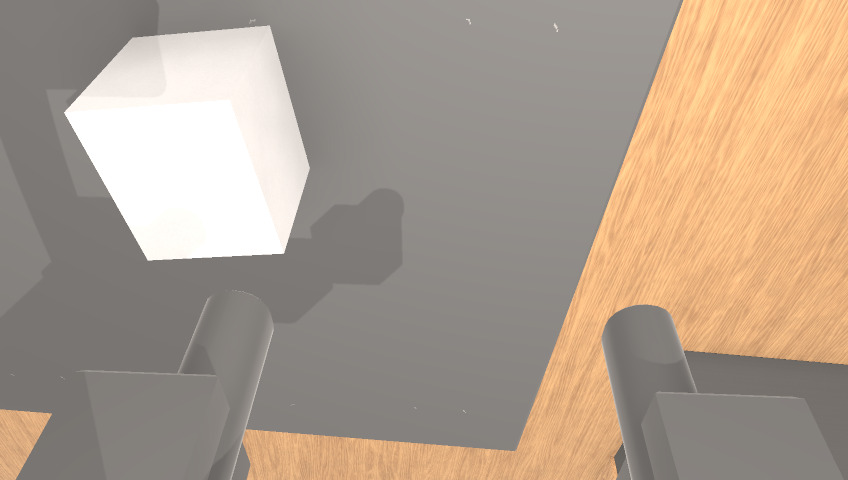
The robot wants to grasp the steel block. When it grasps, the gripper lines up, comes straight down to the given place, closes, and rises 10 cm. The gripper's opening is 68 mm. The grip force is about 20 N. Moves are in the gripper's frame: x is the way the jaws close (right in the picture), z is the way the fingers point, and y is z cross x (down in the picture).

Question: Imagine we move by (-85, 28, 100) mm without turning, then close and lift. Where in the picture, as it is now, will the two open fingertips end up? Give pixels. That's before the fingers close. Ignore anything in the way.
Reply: (114, 148) and (301, 153)

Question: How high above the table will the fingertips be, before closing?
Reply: 29 mm

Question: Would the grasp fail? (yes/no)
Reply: no

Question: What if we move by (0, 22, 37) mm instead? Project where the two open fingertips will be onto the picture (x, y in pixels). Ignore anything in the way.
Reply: (315, 265) and (562, 273)

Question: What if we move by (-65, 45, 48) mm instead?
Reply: (125, 286) and (339, 294)
